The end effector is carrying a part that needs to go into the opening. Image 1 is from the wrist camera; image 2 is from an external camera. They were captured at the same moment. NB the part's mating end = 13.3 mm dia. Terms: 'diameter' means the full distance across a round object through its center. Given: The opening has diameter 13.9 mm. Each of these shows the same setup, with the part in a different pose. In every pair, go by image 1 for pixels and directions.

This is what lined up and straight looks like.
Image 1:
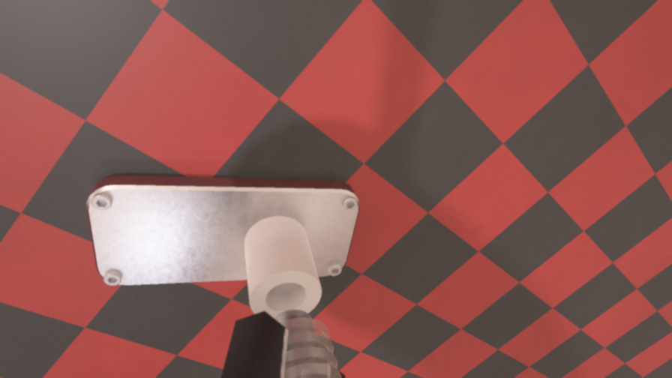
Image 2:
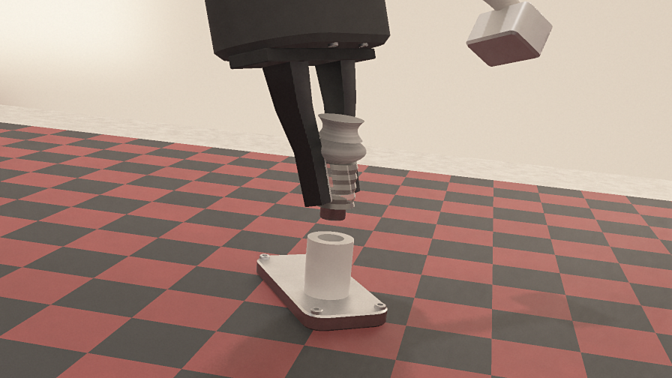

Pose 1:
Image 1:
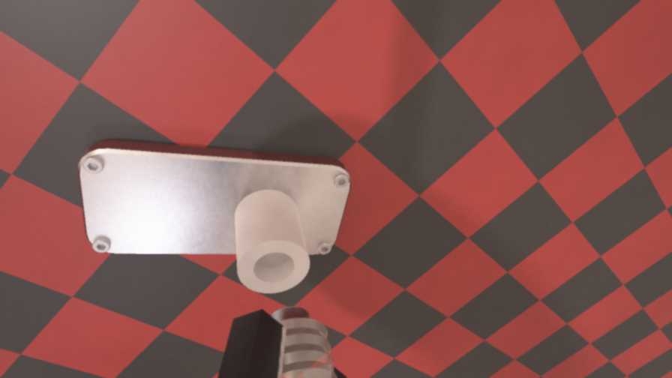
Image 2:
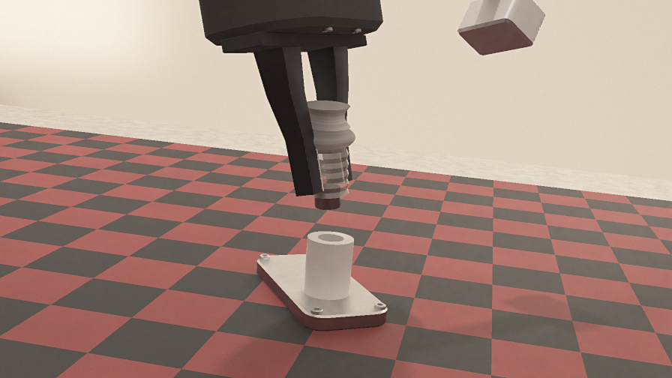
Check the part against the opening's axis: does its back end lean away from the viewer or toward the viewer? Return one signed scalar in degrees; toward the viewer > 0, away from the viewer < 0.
-6

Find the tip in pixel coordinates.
(288, 318)

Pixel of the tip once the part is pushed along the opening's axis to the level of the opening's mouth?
(282, 277)

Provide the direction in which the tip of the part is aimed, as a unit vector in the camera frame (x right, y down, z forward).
[-0.21, -0.63, 0.74]

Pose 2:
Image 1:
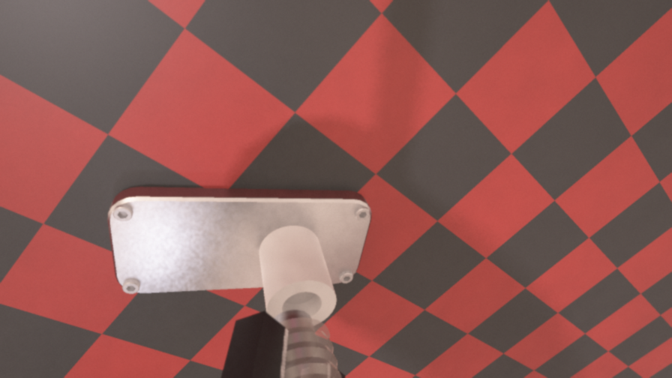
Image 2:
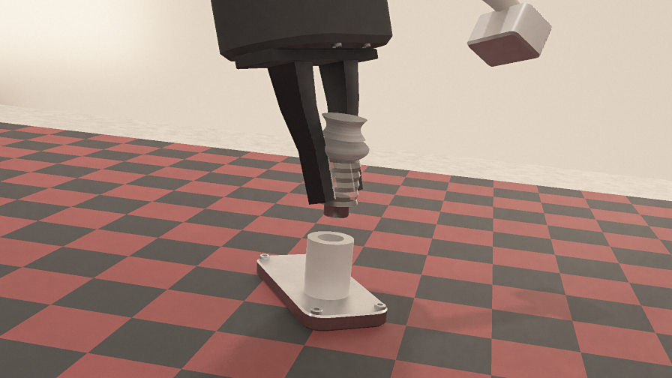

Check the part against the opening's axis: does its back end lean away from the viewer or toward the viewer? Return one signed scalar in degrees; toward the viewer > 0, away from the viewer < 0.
0

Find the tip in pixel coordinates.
(290, 323)

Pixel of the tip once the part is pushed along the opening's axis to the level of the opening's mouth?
(286, 298)

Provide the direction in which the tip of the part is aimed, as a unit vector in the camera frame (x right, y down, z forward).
[-0.23, -0.54, 0.81]

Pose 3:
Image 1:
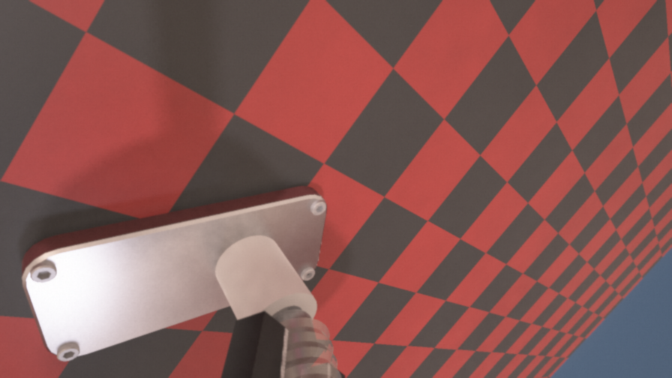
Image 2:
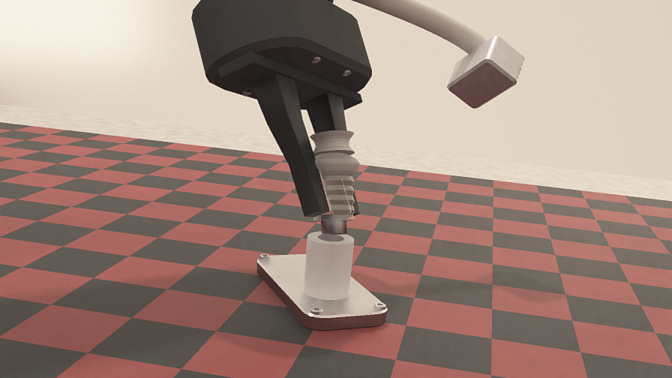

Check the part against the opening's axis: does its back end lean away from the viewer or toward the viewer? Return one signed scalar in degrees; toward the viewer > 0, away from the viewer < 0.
9

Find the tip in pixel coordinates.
(290, 323)

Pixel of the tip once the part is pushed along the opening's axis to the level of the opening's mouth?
(287, 318)

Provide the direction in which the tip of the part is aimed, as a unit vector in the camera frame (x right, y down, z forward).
[-0.23, -0.54, 0.81]

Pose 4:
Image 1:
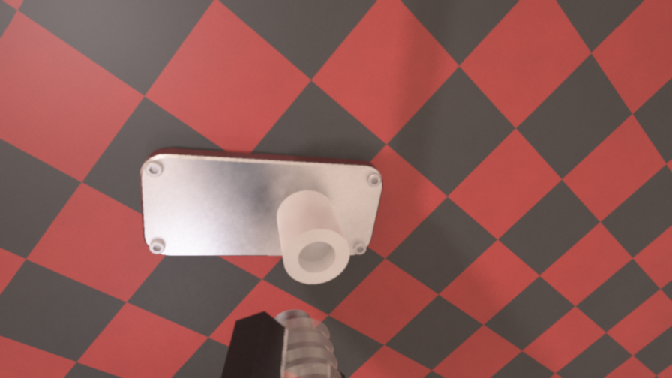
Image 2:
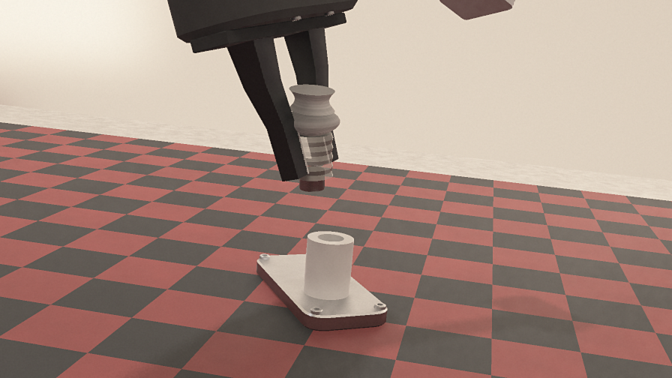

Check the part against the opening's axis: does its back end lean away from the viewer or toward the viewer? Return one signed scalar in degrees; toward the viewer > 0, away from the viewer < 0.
-6

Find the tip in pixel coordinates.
(290, 323)

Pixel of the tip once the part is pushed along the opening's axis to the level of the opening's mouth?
(283, 275)

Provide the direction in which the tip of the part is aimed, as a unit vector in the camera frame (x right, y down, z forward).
[-0.23, -0.54, 0.81]

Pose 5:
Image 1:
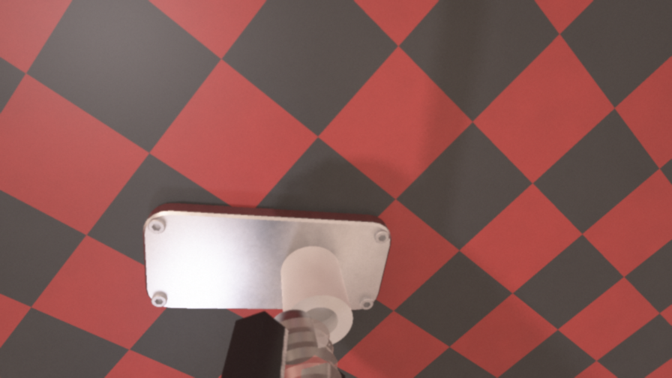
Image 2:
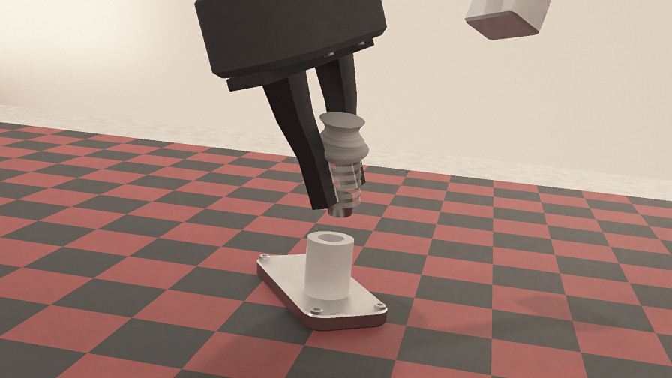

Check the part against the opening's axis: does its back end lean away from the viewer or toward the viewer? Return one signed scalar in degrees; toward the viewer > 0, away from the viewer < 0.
-8

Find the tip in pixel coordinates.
(290, 323)

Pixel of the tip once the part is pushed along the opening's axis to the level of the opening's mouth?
(289, 302)

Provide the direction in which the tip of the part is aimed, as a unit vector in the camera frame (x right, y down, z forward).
[-0.23, -0.54, 0.81]
